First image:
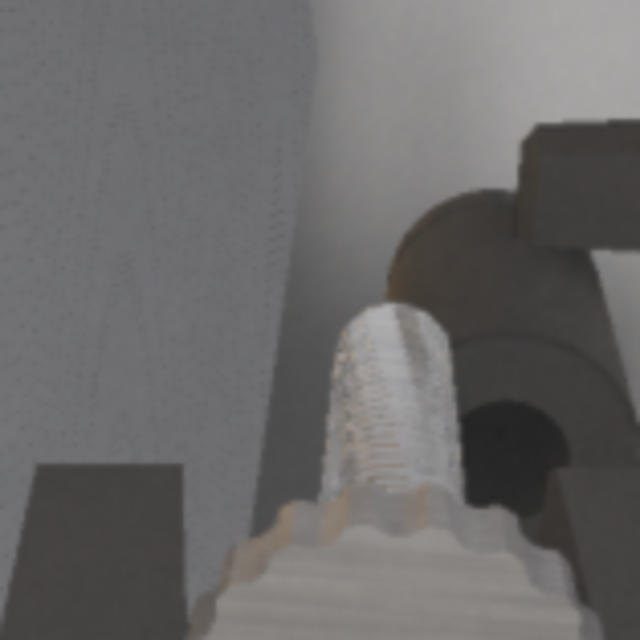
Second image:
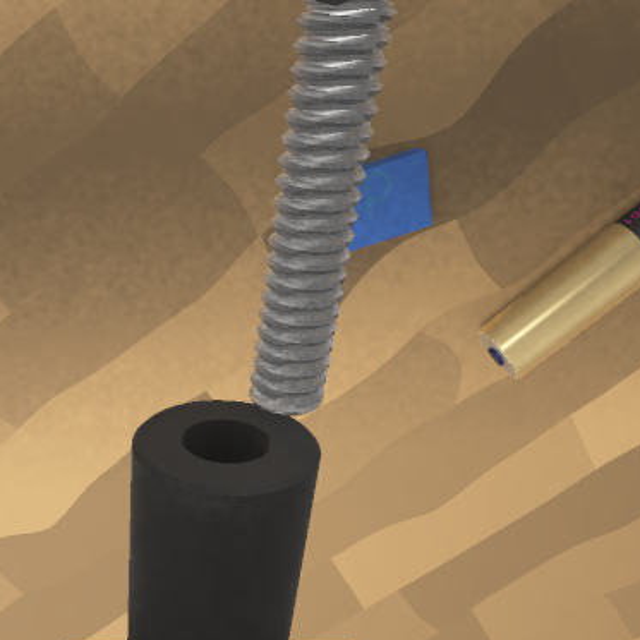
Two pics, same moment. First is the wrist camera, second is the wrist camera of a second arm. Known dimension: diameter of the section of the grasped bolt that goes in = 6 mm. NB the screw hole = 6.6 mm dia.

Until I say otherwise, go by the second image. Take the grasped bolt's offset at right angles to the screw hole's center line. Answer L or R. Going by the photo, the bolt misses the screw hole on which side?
R
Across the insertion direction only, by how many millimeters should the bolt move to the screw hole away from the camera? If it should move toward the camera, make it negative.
-7 mm
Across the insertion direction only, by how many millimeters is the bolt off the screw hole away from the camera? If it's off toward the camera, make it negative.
+7 mm
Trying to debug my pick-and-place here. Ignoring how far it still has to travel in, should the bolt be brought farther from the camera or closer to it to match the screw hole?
Closer
